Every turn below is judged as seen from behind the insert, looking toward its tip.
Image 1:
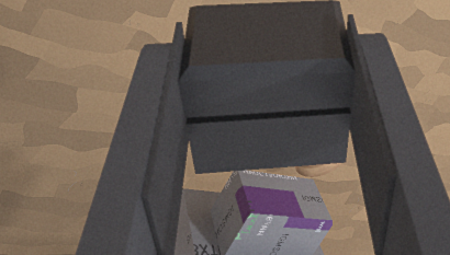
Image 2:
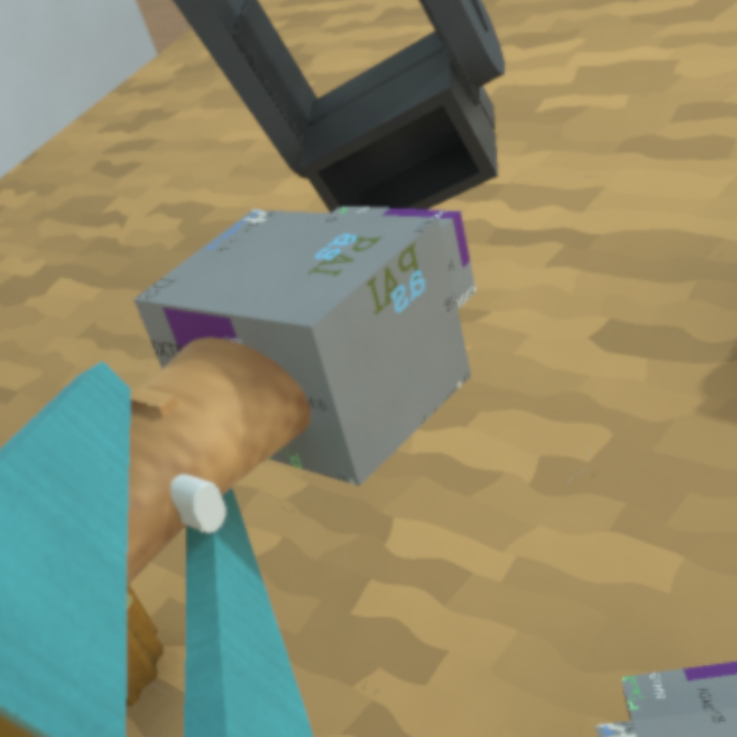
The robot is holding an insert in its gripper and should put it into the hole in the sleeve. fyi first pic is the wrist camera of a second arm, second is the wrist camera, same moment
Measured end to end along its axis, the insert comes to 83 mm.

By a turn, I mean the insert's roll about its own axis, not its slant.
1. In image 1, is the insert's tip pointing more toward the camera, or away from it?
Toward

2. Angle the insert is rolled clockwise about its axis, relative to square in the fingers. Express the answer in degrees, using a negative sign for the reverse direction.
6

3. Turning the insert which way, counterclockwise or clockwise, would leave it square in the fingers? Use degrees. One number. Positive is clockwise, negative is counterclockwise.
-6
